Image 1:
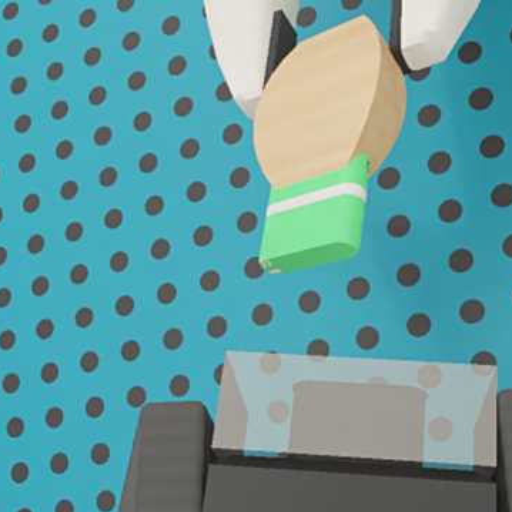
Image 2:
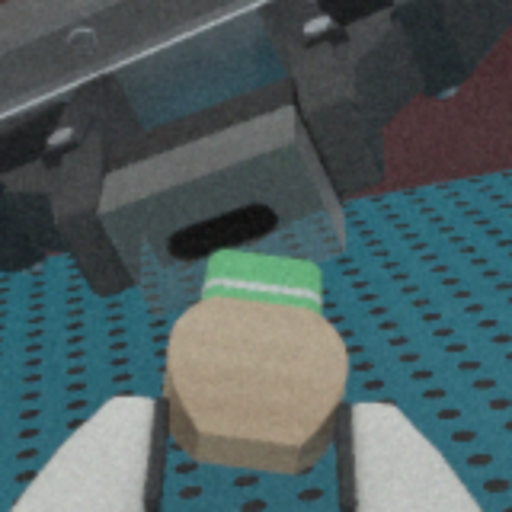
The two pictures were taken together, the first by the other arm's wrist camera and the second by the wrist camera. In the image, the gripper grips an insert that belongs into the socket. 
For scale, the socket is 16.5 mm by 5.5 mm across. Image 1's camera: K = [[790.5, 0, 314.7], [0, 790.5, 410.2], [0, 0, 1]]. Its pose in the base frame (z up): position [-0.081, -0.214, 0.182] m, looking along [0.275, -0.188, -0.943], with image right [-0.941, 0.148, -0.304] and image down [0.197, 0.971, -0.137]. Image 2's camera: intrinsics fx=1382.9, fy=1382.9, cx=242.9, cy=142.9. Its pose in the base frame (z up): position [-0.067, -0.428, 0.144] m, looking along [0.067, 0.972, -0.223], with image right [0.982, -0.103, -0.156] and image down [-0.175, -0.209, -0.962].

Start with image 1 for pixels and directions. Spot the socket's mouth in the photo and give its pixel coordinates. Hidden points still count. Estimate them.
(359, 392)
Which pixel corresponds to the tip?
(307, 258)
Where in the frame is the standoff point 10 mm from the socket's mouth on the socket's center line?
(364, 322)
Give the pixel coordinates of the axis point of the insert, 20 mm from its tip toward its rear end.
(325, 135)
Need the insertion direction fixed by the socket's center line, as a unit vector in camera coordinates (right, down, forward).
[-0.09, 0.92, -0.37]
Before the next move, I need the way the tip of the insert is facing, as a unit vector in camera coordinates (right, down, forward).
[-0.12, 0.93, -0.34]
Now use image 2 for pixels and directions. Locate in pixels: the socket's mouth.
(222, 233)
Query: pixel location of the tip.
(265, 268)
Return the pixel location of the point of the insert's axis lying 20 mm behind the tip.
(256, 357)
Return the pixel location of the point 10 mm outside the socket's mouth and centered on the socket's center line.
(219, 271)
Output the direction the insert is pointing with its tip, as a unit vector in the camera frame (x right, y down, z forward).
[0.07, -0.45, 0.89]
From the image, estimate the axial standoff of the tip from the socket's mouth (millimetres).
17.7
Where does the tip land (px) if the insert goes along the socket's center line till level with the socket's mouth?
(266, 200)
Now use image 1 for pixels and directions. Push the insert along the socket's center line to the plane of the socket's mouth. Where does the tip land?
(294, 380)
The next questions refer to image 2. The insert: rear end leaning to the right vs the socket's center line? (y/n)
no
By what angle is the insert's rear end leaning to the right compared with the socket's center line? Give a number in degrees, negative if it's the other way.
-2.6
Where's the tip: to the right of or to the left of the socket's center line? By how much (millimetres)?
6.2 mm right
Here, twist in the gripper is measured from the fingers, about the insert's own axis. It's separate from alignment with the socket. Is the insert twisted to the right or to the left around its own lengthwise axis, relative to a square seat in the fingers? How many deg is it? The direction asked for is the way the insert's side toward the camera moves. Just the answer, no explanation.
5.7 deg right
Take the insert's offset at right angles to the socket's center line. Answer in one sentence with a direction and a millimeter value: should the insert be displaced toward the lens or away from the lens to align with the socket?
It should be displaced 5.8 mm away from the lens.
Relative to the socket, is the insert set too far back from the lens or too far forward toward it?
Too far forward toward the lens, 5.8 mm.
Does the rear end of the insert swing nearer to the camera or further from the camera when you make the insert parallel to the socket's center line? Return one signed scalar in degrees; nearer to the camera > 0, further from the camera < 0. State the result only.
-0.8
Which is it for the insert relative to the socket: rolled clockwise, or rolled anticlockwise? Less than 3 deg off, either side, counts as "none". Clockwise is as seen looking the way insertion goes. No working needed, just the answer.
clockwise
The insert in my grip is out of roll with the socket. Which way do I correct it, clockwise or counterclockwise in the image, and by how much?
Counterclockwise, by 30.1°.
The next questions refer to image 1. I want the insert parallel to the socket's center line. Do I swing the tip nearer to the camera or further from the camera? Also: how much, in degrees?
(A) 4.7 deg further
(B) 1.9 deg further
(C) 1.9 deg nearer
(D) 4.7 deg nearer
C
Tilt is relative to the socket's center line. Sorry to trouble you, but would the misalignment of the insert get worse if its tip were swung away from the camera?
Yes
